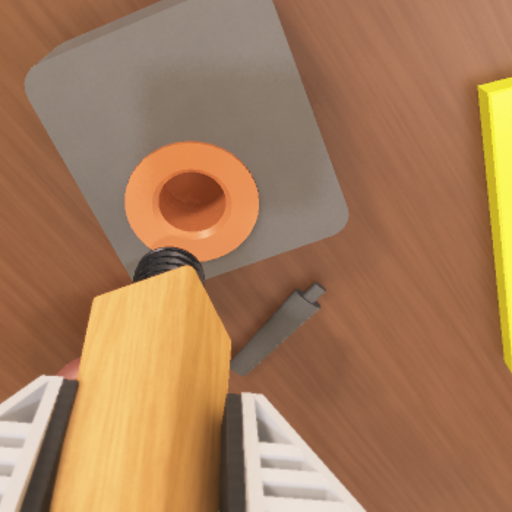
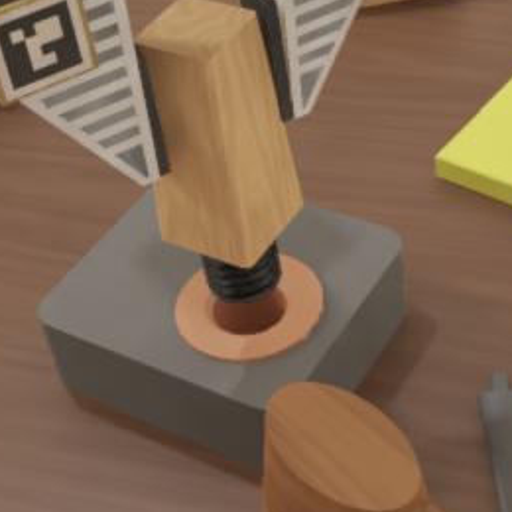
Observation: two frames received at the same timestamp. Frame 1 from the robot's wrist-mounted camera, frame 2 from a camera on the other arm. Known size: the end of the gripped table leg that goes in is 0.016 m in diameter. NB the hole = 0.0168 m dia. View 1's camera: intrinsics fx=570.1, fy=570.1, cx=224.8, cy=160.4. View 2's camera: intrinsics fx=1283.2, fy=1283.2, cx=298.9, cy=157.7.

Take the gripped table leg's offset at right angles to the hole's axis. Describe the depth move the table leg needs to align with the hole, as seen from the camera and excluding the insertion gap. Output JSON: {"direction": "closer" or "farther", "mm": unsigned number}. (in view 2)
{"direction": "farther", "mm": 9.6}
